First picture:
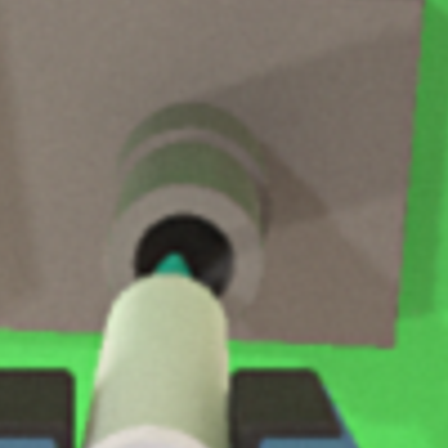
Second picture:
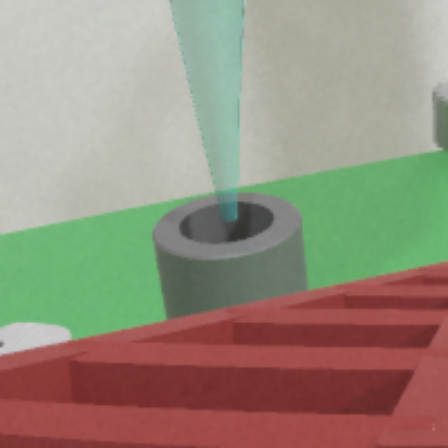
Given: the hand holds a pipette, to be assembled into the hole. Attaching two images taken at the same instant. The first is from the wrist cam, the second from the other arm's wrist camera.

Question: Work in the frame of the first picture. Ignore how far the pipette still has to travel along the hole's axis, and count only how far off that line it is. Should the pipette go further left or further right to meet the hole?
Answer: right
